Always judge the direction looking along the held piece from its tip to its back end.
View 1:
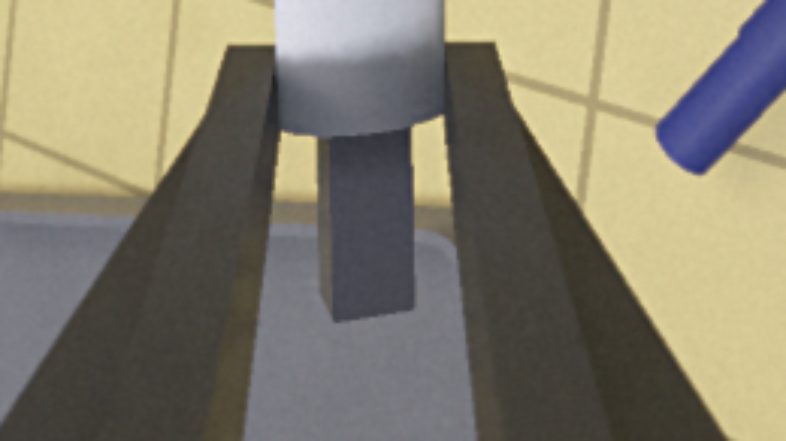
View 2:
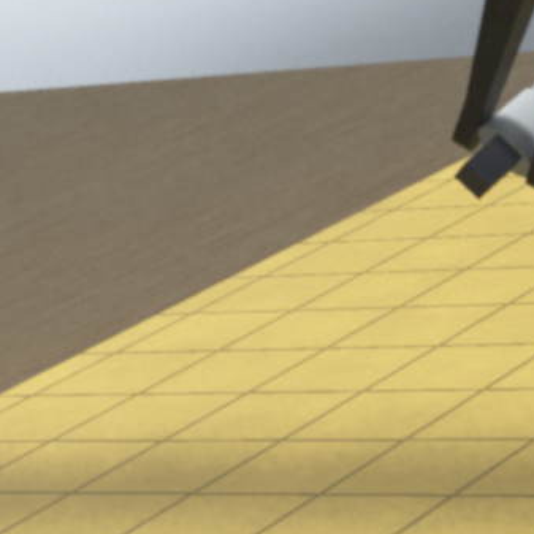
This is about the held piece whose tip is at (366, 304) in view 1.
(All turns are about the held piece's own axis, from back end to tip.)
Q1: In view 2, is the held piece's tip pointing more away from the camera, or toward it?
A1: toward
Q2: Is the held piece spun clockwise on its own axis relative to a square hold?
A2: yes
